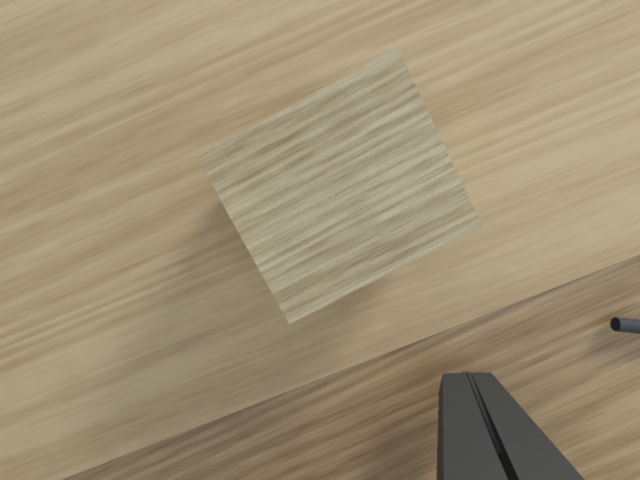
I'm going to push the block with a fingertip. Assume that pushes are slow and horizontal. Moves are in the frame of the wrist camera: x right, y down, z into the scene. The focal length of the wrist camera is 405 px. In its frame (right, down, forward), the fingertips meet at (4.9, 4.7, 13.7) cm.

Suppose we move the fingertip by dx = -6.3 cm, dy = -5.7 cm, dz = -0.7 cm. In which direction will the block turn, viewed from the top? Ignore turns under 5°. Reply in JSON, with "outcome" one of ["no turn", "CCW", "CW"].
{"outcome": "CW"}

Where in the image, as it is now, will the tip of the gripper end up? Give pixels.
(274, 211)
